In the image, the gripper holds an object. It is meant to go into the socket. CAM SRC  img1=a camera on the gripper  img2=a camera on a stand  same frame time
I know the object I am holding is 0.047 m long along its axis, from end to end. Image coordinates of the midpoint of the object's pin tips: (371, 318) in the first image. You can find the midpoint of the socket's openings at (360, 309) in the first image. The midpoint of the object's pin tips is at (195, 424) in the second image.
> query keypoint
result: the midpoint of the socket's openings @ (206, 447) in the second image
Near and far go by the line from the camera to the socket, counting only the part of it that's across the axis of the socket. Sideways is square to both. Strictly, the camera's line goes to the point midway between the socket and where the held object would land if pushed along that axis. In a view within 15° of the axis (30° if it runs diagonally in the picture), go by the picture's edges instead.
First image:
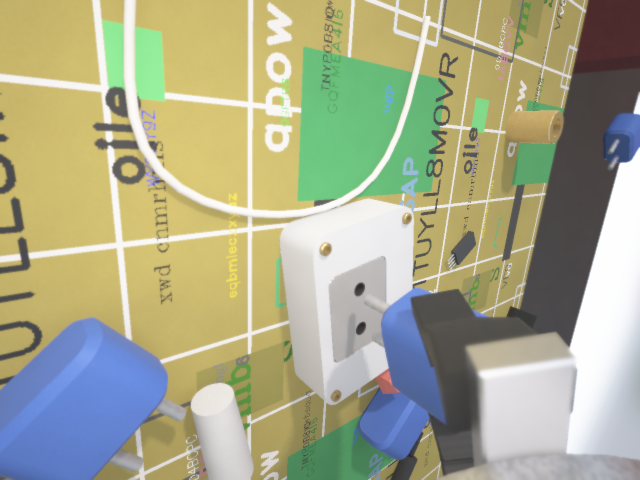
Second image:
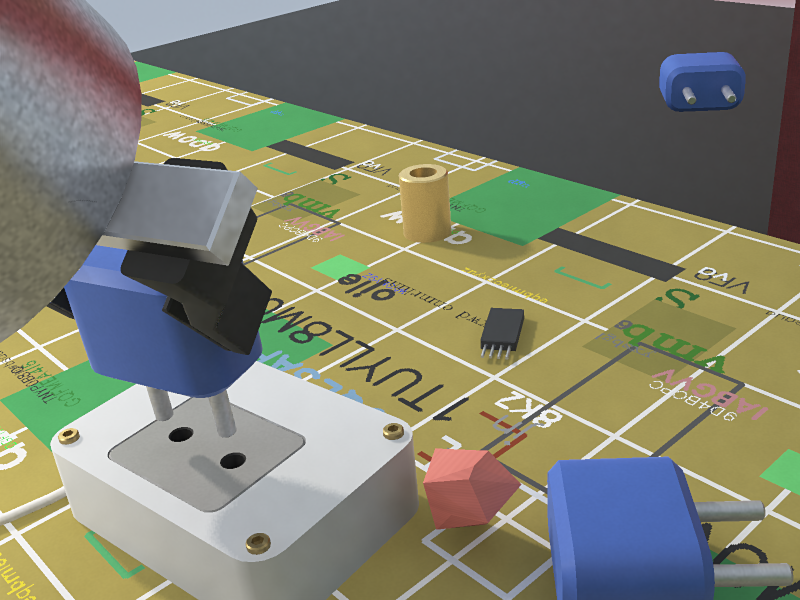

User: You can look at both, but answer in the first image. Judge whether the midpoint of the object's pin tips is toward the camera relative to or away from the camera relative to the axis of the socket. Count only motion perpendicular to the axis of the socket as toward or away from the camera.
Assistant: toward
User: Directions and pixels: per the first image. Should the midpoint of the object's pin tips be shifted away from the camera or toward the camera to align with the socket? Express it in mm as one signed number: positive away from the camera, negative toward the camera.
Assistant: 1.1
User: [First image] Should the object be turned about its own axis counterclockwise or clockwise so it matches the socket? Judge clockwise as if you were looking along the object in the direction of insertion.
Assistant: clockwise
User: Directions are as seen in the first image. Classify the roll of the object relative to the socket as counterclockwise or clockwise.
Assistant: counterclockwise
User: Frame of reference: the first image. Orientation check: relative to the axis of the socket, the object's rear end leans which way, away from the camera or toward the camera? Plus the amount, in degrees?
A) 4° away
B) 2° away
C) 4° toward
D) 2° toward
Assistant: D
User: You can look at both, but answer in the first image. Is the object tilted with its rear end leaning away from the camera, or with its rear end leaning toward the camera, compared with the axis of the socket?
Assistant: toward
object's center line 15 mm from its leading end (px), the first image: (399, 334)
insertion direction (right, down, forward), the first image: [-0.62, -0.25, 0.75]
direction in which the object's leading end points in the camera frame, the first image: [-0.59, -0.24, 0.77]
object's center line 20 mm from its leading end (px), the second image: (175, 354)
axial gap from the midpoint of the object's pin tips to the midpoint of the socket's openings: 7.6 mm
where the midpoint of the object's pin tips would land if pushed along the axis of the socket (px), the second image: (201, 450)
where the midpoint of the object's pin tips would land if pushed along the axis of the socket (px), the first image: (357, 310)
